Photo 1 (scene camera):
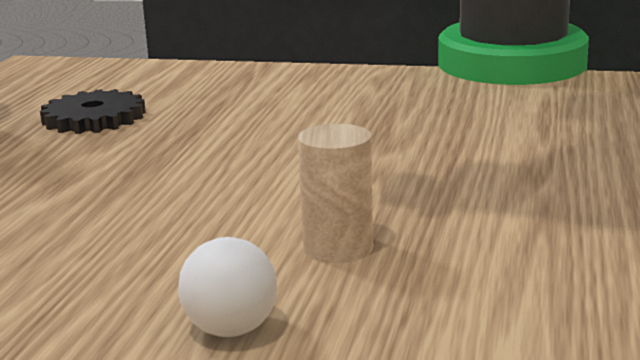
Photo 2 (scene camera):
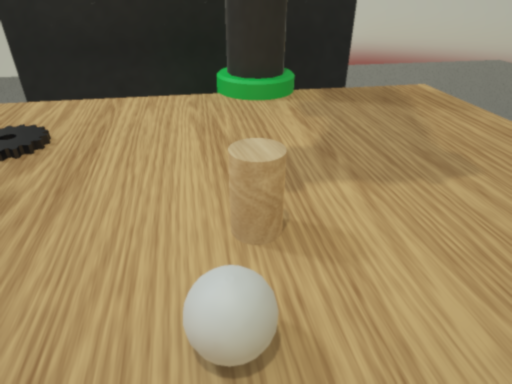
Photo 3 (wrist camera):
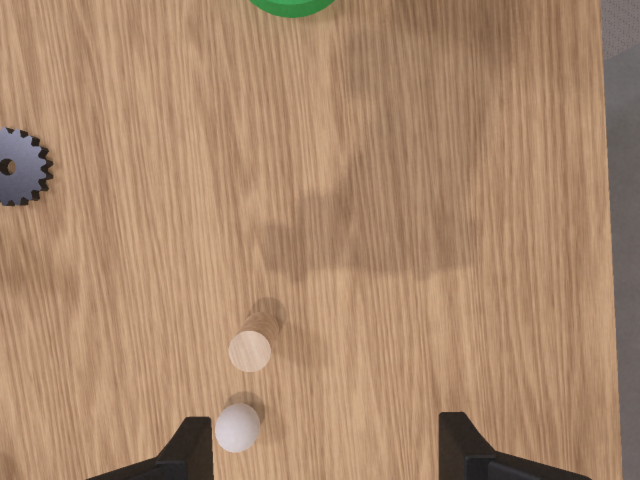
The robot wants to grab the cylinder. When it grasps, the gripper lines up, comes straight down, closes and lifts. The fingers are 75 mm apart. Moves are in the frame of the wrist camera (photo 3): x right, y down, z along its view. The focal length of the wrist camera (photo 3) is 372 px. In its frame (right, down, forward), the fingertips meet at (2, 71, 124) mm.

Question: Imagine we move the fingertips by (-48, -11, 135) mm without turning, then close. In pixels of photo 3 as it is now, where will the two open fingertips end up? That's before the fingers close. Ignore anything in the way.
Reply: (200, 326) and (307, 324)

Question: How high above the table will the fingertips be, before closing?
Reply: 23 mm

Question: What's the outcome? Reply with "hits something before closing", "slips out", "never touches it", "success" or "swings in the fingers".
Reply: success
